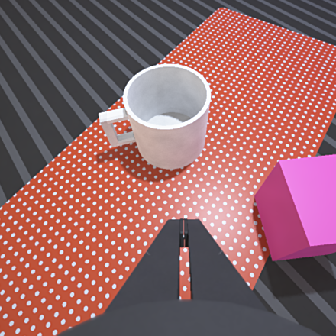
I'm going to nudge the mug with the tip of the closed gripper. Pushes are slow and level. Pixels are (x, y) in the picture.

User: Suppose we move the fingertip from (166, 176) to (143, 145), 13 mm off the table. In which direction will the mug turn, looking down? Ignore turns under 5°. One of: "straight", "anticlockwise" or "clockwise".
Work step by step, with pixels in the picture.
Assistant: In the picture, it goes mostly up.
The center of mass is at (164, 123). Projected to the push's height, it's at (165, 133).
The push's line passes left of the center of mass.
Pushing up, left of the center of mass, turns it clockwise.
Answer: clockwise
